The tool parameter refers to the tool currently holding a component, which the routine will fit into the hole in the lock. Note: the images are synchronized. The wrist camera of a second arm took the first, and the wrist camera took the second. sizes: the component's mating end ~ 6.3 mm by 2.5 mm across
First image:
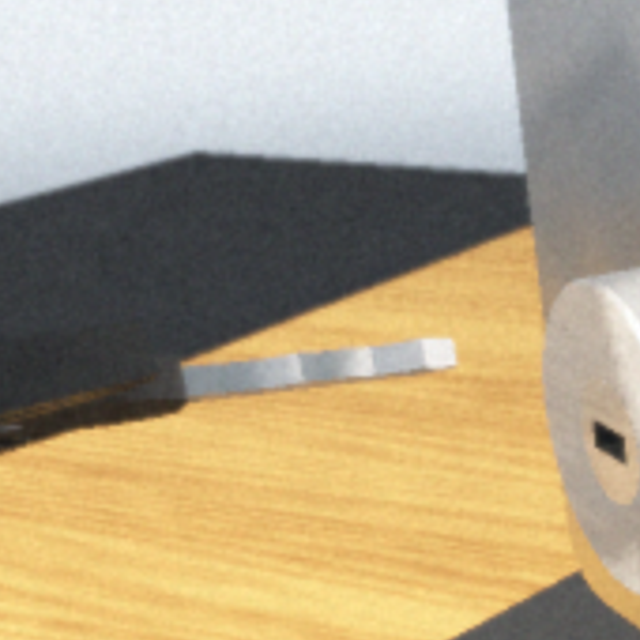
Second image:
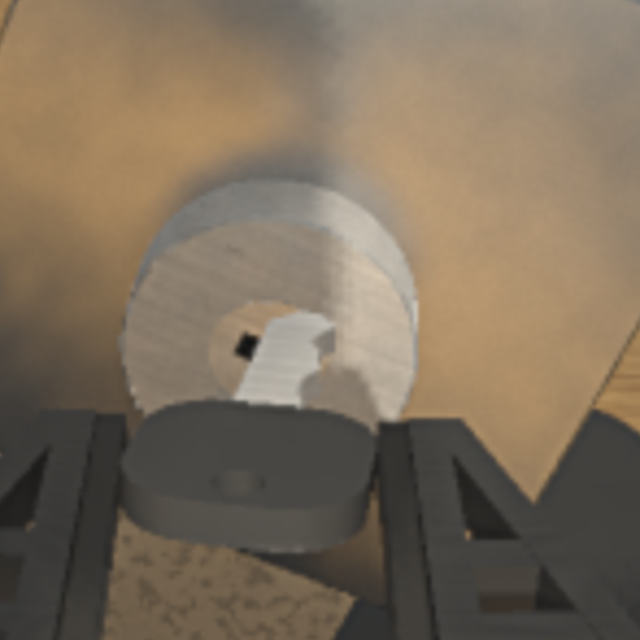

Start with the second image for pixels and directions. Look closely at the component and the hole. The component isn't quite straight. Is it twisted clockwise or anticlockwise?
anticlockwise
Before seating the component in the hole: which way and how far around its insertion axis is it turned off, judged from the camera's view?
counterclockwise 22°
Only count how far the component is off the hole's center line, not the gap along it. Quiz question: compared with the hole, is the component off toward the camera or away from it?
Toward it
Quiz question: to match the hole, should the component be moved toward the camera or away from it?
Away from it
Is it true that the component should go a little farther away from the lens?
Yes
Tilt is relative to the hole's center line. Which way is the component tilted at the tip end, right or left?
Right
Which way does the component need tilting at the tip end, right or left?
Left
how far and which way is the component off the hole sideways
3 mm right
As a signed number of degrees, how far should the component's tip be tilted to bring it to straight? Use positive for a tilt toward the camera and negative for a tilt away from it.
+4°
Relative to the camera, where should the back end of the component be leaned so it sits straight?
Away from the camera
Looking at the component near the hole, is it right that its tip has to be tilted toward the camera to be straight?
Yes
